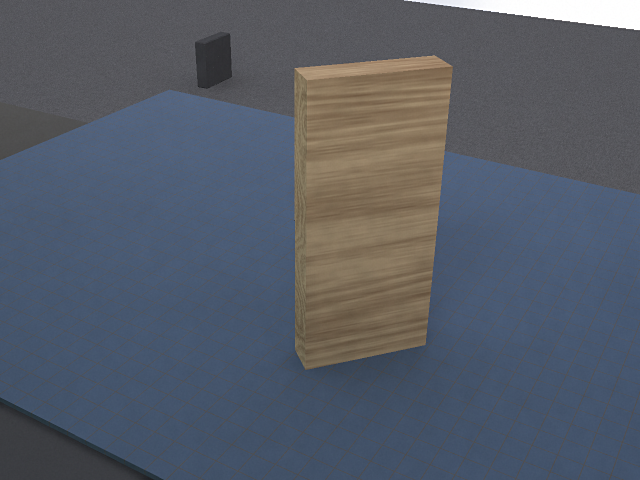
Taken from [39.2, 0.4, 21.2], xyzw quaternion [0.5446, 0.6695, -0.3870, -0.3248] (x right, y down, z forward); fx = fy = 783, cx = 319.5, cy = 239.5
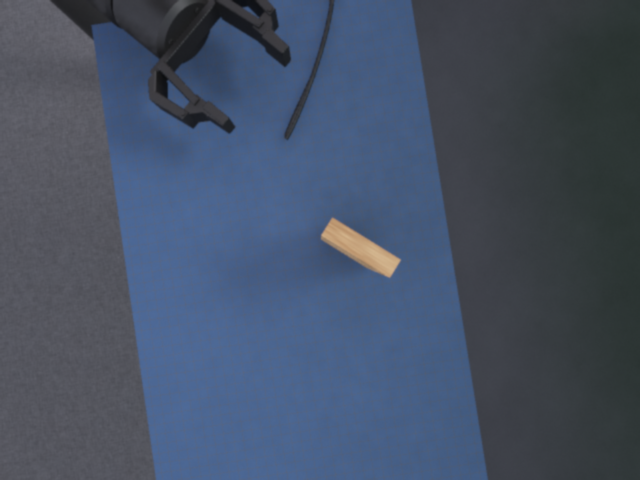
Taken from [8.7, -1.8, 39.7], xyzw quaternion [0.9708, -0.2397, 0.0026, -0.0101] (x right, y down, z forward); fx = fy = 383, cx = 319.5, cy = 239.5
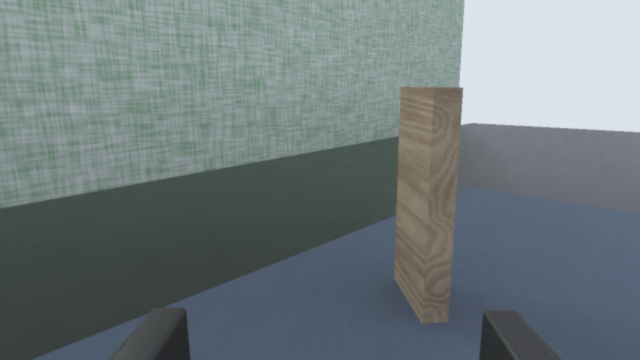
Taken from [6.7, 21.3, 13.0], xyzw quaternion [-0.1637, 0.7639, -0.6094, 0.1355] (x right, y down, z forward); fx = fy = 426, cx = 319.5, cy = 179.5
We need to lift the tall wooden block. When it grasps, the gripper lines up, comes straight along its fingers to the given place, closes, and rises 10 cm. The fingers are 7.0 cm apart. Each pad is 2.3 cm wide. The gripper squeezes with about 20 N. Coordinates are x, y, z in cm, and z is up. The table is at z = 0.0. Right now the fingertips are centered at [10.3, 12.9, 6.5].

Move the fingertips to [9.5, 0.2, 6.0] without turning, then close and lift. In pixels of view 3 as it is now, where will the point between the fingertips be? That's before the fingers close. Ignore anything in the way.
[445, 224]

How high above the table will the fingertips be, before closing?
6.0 cm

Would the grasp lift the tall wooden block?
No.

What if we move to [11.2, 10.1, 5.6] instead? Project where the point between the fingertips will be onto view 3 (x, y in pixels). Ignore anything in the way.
[339, 323]

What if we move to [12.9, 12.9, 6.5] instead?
[244, 332]

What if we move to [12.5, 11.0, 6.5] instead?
[290, 303]

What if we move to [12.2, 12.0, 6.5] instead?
[281, 322]
